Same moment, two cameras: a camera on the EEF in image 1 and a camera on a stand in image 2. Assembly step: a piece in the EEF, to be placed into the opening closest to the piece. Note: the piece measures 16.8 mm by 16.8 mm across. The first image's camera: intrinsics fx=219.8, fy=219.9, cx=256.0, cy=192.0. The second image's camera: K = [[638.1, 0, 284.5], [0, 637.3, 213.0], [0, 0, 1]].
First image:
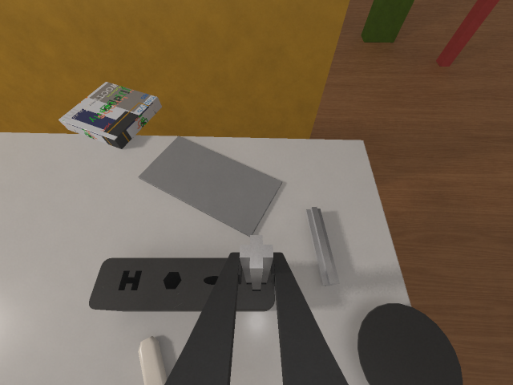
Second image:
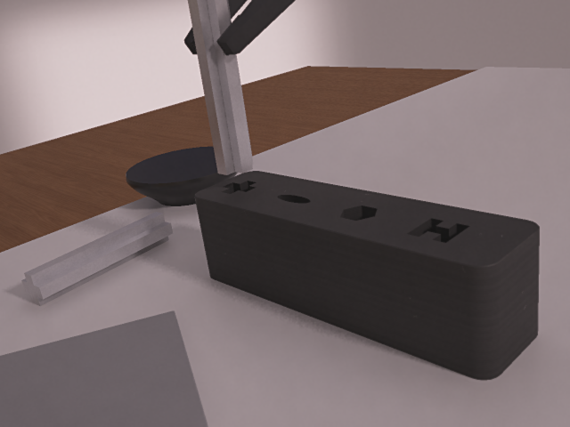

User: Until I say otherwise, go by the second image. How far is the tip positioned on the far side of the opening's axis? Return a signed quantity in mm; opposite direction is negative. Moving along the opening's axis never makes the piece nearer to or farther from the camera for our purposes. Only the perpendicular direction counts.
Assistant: 0.0
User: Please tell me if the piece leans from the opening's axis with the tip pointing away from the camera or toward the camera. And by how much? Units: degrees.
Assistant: 0°
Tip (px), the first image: [256, 278]
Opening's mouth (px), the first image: [256, 280]
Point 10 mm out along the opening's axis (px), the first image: [256, 278]
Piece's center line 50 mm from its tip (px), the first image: [256, 265]
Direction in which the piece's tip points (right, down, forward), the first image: [0.00, 0.50, 0.86]
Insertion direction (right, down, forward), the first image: [0.00, 0.50, 0.86]
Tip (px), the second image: [235, 168]
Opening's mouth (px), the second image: [239, 187]
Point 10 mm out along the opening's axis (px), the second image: [235, 167]
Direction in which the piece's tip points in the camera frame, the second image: [0.13, 0.92, 0.36]
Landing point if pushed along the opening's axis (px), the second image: [239, 187]
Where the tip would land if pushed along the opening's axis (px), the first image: [256, 280]
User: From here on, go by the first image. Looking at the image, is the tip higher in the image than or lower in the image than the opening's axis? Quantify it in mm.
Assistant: Higher, 0.1 mm
